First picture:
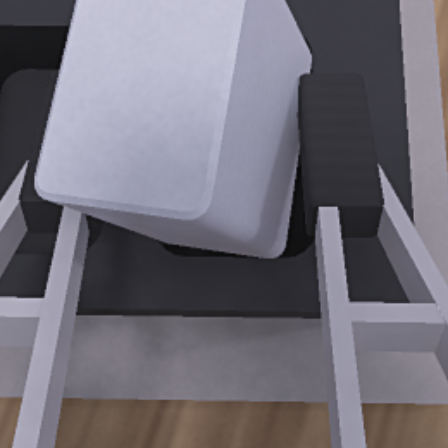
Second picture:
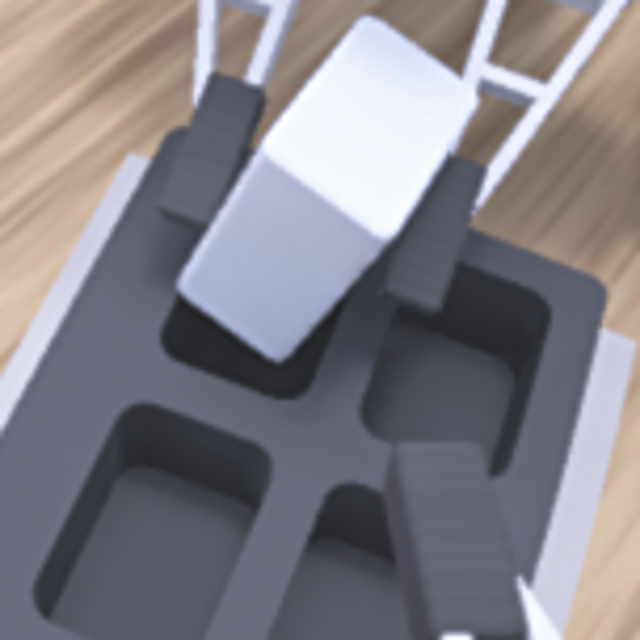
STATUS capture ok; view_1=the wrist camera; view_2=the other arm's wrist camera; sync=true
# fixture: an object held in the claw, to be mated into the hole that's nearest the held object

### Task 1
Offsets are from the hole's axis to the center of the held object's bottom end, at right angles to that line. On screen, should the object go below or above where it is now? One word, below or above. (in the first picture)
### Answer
above
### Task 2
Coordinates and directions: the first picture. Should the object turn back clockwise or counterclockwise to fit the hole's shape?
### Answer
counterclockwise
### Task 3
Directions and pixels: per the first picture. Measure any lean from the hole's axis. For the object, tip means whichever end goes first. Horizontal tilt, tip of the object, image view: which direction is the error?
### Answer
Right
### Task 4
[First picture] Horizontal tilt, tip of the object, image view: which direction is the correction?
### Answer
Left
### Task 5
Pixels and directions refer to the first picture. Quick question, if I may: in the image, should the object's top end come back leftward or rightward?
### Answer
It should come back 15° rightward.
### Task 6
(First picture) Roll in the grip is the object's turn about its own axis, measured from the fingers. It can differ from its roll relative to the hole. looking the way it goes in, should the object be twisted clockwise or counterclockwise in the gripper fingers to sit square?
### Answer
counterclockwise
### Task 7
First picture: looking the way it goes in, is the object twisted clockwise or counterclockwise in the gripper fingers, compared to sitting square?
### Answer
clockwise
